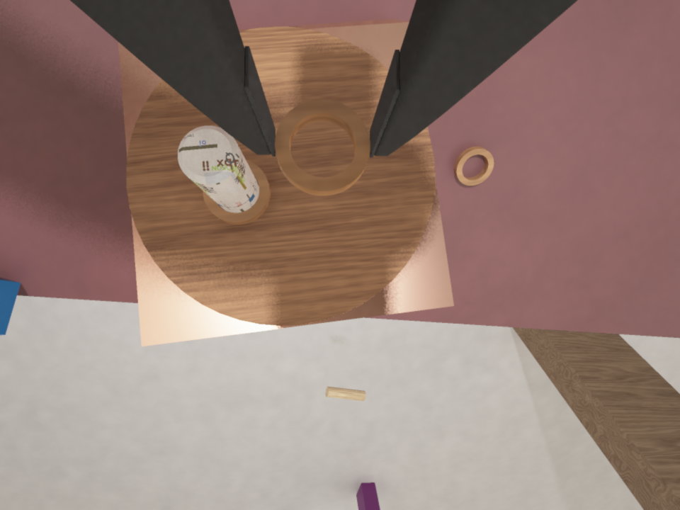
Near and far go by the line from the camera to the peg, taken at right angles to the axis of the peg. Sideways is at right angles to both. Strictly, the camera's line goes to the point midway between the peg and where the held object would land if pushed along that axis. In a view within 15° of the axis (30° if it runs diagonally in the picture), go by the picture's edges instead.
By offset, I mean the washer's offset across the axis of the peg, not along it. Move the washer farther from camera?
Yes
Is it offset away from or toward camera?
Toward
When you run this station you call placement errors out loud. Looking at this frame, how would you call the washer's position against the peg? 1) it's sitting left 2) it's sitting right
2
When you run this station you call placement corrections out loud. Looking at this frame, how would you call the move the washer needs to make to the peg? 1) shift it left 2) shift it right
1
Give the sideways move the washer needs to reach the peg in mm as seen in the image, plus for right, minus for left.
-34.8 mm
